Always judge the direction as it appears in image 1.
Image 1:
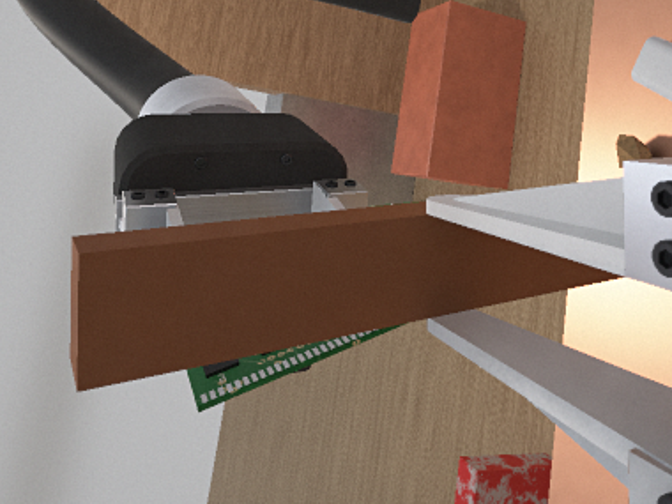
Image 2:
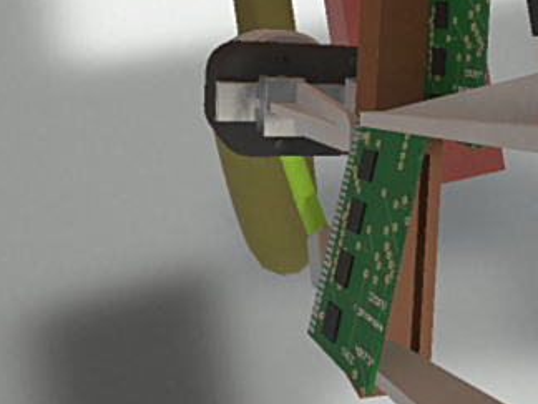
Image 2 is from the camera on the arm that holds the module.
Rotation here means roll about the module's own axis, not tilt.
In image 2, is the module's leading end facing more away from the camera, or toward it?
Away
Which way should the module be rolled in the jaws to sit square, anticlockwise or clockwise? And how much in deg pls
Clockwise, 14 degrees
